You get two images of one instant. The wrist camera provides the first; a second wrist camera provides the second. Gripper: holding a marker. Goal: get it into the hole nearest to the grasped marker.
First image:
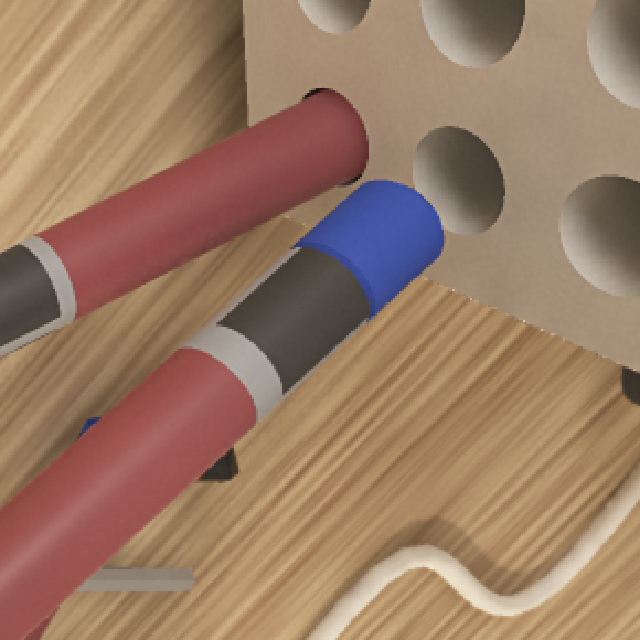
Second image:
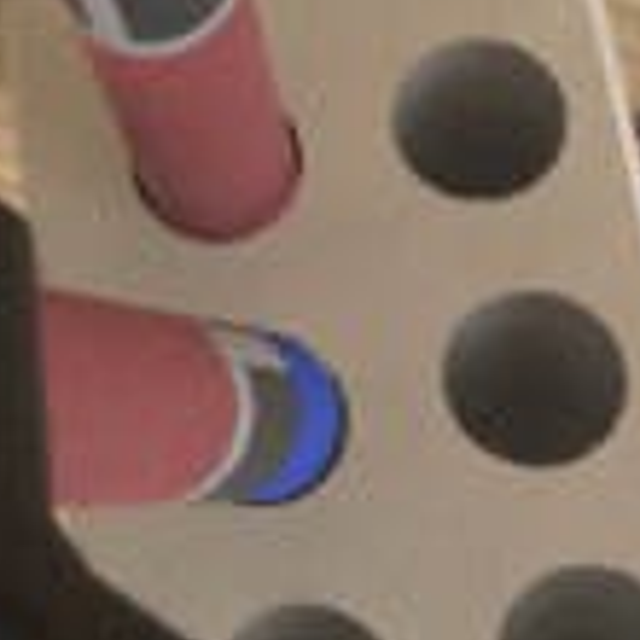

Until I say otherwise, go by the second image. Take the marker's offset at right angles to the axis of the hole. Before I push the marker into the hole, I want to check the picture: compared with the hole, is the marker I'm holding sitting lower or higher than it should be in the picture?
lower
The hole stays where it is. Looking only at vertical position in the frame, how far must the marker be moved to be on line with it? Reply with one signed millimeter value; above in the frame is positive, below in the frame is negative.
+2 mm
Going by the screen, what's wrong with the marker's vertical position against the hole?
It's low
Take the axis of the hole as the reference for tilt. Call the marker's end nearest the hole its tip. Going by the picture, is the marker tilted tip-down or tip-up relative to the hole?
tip-up
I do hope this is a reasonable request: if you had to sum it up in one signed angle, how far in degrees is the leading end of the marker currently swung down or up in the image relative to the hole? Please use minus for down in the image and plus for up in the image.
+10°
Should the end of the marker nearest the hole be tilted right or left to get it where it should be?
left
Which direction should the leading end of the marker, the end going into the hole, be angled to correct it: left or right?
left
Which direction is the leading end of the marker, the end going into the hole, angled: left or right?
right
